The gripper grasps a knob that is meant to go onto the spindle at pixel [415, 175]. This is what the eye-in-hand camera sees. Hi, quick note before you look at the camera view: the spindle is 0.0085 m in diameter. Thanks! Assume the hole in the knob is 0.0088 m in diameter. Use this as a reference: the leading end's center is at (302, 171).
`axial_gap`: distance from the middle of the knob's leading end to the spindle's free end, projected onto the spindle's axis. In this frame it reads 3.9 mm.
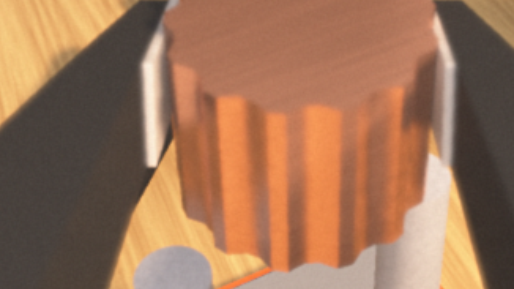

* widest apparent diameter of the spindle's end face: 71 px
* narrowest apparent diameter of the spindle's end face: 52 px
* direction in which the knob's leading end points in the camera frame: [0.00, 0.84, 0.55]
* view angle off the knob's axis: 44°
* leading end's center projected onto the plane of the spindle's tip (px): (302, 195)
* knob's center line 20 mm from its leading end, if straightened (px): (301, 35)
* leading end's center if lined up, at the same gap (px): (417, 152)

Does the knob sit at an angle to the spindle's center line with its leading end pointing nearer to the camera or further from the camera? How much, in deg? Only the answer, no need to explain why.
0°

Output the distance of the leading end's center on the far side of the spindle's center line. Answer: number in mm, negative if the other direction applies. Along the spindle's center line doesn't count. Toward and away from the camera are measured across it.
-3.9
